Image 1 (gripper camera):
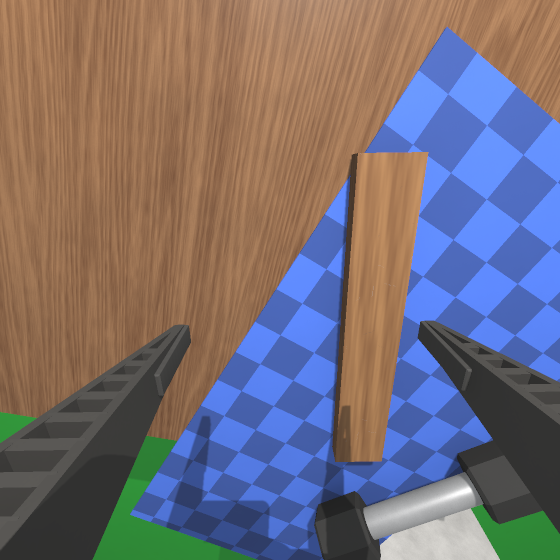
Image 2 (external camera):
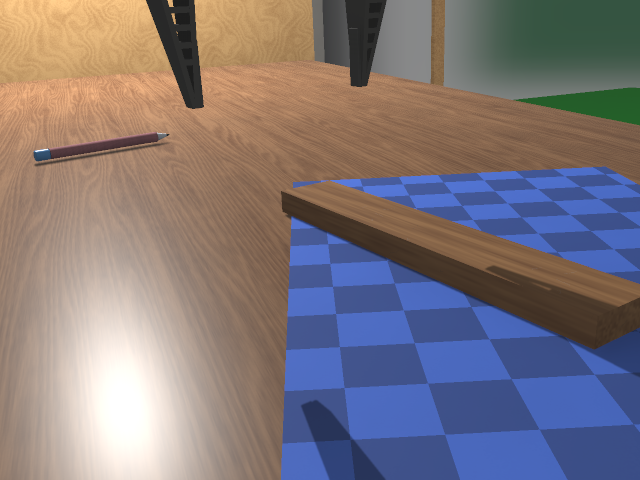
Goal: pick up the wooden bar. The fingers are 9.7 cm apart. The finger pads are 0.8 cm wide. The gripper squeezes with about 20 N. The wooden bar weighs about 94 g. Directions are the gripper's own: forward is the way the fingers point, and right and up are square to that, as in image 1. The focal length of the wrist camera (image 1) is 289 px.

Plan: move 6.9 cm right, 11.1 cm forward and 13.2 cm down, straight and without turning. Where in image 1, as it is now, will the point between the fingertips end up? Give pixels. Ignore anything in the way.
[365, 392]

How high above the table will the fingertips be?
-2.0 cm

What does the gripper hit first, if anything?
The table

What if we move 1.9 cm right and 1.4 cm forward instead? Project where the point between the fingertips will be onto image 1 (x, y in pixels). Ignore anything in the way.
[341, 315]

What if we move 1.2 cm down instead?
[304, 354]
